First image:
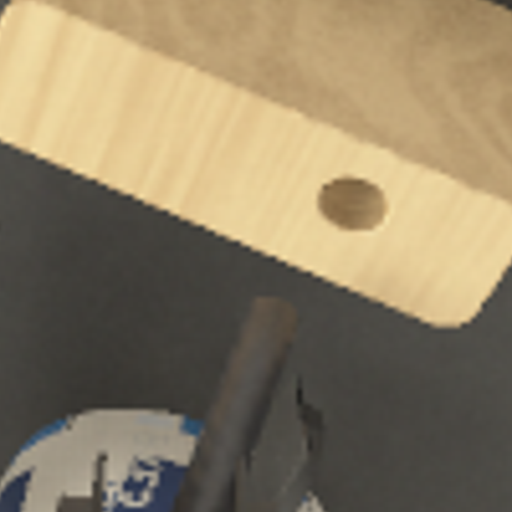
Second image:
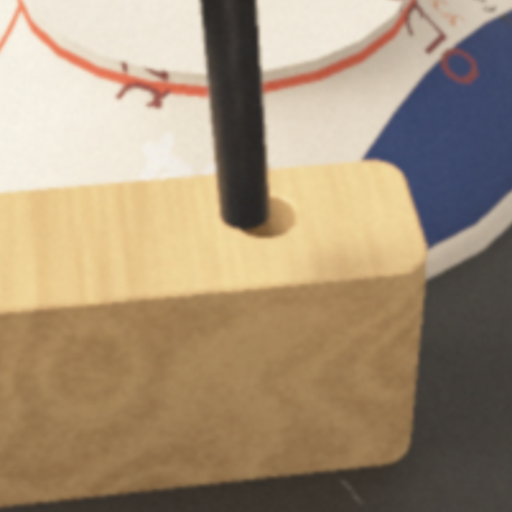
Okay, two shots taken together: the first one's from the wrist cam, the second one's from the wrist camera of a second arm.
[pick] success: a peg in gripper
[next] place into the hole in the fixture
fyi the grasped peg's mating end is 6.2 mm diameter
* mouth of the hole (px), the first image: (353, 206)
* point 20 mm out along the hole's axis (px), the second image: (264, 92)
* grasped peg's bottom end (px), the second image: (245, 212)
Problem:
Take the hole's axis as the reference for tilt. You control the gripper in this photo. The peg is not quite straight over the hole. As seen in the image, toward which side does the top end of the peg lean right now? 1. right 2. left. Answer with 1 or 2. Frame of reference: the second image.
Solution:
2
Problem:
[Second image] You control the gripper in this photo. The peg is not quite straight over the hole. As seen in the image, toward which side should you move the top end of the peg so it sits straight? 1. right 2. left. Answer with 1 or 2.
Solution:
1
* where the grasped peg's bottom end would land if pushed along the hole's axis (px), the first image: (290, 253)
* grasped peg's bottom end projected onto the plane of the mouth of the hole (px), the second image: (245, 276)
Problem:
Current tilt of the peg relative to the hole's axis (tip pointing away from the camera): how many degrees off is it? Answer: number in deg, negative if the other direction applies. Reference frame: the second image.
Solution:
1
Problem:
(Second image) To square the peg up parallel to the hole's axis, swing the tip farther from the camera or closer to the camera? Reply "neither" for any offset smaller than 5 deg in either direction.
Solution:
neither
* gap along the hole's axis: 11 mm
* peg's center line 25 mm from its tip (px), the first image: (213, 481)
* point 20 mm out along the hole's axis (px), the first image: (323, 327)
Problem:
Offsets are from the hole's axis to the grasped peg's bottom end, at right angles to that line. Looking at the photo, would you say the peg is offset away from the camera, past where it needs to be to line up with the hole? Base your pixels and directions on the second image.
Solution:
No
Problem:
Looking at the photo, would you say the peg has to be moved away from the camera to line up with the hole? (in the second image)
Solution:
Yes
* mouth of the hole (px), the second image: (264, 215)
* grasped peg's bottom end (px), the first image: (273, 316)
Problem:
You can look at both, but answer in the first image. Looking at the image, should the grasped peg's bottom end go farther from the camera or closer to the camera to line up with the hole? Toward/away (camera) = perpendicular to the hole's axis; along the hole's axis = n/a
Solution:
closer
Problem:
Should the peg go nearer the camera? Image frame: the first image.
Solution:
Yes
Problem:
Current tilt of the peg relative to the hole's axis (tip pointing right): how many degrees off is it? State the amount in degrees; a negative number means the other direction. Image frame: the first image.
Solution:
3
